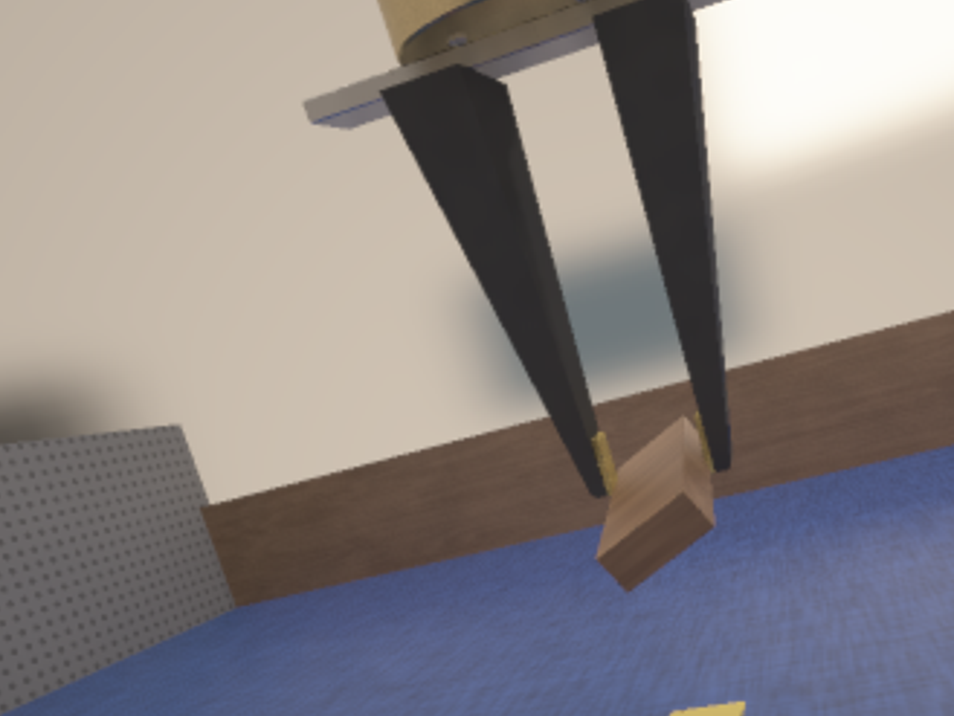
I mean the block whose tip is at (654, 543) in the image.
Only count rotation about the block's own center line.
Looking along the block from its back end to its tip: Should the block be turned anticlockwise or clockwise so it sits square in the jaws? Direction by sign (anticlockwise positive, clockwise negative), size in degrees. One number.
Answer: 25
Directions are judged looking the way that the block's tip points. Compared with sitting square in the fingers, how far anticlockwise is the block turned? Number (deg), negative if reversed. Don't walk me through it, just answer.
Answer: -25
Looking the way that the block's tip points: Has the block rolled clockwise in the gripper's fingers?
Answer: Yes
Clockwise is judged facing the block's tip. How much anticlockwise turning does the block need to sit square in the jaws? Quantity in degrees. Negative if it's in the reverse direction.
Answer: -25
